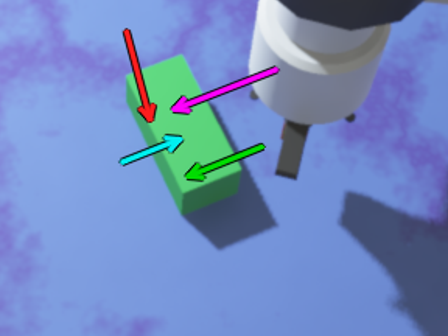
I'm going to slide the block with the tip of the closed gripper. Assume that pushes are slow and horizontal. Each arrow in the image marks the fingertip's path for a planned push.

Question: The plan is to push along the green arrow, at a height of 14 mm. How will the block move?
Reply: It slides, and turns clockwise by about 40° (seen from above).

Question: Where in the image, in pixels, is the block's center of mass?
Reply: (181, 134)

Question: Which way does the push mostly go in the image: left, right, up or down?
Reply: left

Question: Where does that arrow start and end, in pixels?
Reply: From (262, 146) to (188, 176)
